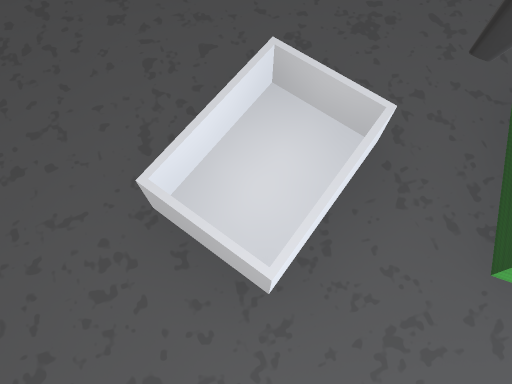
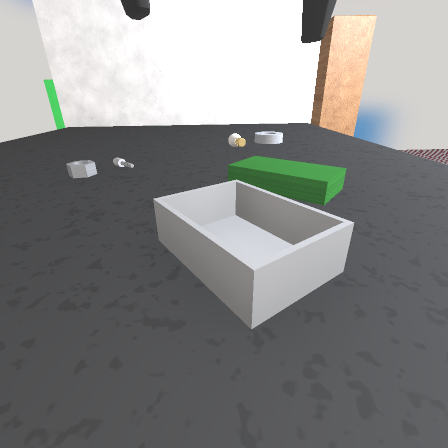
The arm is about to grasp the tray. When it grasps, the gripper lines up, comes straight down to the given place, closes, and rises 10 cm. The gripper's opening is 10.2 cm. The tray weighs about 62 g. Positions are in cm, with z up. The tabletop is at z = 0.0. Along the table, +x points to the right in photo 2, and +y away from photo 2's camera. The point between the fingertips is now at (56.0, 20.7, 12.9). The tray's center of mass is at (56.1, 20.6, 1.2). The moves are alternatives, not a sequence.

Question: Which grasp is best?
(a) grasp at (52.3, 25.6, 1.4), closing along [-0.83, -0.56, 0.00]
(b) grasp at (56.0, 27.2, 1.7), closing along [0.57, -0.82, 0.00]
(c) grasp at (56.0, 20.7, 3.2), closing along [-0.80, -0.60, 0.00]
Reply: (c)

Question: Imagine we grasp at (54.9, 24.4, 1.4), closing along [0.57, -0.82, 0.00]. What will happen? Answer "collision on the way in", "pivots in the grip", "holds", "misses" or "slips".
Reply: holds

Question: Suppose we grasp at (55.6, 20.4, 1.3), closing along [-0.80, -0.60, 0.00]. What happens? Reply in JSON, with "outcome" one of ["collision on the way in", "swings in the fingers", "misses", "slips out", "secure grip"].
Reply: {"outcome": "secure grip"}

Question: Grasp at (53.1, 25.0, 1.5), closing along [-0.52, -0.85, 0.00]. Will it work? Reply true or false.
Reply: false

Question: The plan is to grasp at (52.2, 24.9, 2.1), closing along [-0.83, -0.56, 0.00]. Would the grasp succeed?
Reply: No
